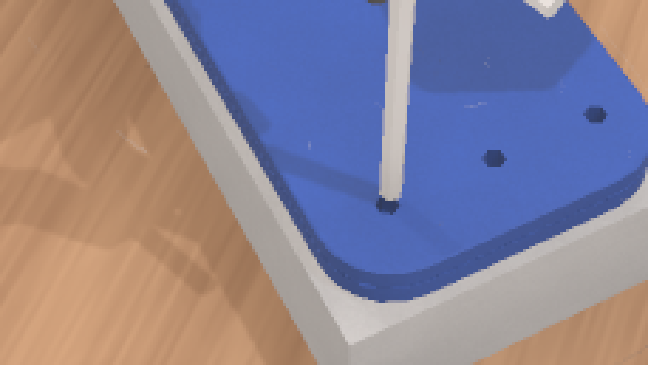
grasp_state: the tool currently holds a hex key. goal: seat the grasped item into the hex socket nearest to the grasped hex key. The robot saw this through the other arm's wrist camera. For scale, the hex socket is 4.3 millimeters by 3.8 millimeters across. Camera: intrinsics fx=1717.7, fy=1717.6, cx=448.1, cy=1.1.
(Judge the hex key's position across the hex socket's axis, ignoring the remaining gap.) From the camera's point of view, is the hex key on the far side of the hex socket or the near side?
The far side

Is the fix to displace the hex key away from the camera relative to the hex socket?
No

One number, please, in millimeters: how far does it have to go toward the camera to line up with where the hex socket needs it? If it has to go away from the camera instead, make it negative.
+1.1 mm

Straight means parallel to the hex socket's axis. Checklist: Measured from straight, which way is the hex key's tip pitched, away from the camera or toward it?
The tip is pitched 3° away from the camera.

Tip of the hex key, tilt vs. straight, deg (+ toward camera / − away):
-3°

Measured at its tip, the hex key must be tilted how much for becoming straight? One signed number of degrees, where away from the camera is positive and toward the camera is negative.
-3°
